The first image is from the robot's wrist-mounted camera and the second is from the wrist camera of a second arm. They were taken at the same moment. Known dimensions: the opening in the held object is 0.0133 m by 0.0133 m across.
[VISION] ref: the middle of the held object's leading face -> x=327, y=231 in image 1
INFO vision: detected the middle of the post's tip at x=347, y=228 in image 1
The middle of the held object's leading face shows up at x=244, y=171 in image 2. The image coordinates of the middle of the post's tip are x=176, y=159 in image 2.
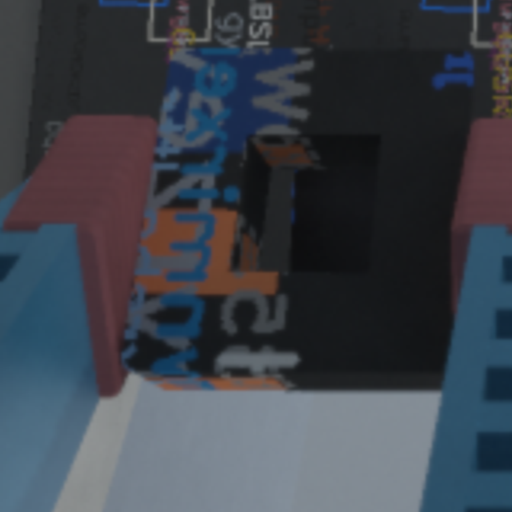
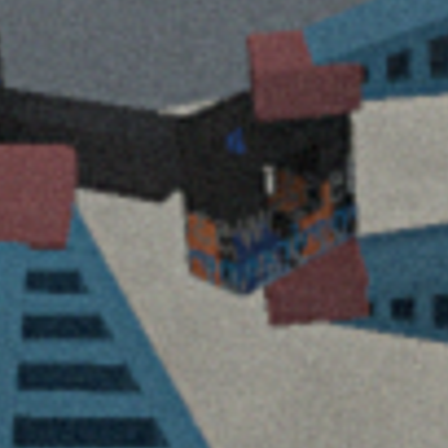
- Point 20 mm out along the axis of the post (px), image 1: x=311, y=248
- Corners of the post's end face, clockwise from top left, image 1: x=295, y=169, x=406, y=171, x=401, y=289, x=287, y=287
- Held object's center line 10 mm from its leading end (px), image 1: x=311, y=209
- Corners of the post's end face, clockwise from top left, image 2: x=156, y=141, x=191, y=115, x=195, y=177, x=161, y=204
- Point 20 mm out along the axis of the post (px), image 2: x=272, y=175
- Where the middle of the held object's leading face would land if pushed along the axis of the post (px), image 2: x=173, y=159
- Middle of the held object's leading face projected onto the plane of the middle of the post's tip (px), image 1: x=352, y=218

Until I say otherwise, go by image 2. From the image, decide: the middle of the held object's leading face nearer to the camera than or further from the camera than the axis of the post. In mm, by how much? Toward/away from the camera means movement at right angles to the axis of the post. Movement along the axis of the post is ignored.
Nearer, 1.2 mm

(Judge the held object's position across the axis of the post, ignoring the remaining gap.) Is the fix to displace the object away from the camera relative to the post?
Yes

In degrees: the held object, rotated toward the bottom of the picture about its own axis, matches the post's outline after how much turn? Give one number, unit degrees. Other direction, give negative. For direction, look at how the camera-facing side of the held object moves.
-1

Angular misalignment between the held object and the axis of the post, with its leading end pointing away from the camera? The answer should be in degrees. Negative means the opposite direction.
17

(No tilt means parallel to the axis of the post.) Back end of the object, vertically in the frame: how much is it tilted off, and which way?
7°, down

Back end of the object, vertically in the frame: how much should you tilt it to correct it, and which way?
7°, up
